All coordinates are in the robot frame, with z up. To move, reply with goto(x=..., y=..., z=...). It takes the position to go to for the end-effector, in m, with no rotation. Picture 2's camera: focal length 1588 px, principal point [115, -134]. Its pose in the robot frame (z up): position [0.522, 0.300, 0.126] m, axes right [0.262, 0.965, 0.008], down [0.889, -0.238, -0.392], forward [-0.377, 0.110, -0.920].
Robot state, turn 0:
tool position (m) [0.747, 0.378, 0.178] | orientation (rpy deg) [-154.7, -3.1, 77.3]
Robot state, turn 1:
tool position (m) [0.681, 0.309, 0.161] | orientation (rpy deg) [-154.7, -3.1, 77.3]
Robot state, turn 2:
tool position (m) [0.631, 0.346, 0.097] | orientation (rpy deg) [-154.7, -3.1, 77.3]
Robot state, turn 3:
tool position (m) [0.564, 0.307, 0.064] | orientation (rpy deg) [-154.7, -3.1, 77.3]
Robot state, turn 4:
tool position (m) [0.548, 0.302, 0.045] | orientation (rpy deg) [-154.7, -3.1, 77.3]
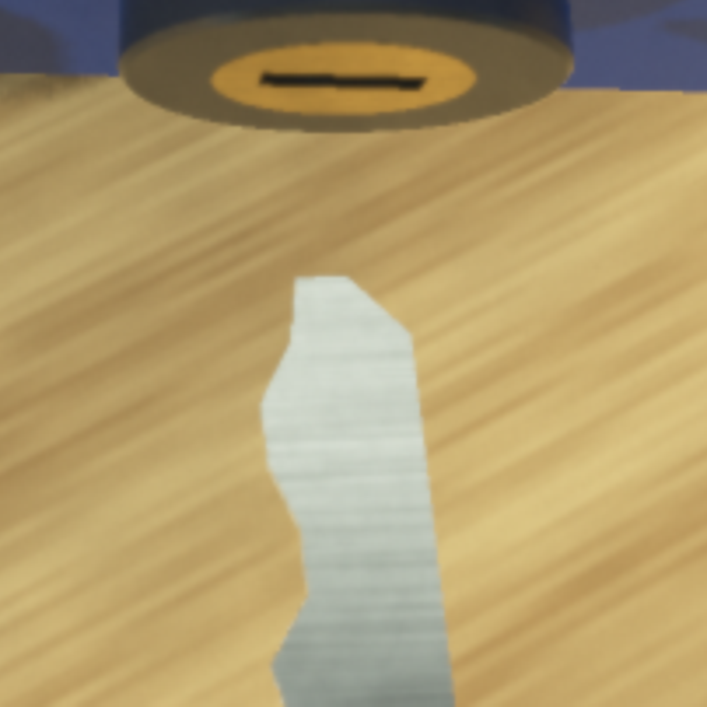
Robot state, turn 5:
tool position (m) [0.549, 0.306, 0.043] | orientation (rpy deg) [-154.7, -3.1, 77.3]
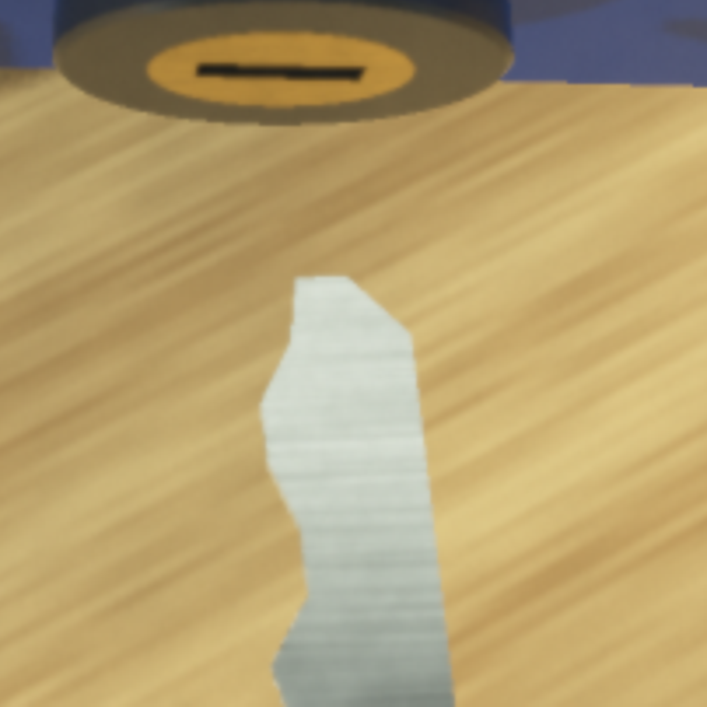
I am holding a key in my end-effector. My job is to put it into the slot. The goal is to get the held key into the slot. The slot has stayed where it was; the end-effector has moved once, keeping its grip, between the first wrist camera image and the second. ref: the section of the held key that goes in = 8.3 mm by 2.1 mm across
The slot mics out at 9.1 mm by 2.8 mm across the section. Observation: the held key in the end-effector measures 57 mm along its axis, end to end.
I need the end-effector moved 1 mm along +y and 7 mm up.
goto(x=0.549, y=0.307, z=0.050)

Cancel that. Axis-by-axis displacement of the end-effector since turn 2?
[-0.082, -0.040, -0.054]
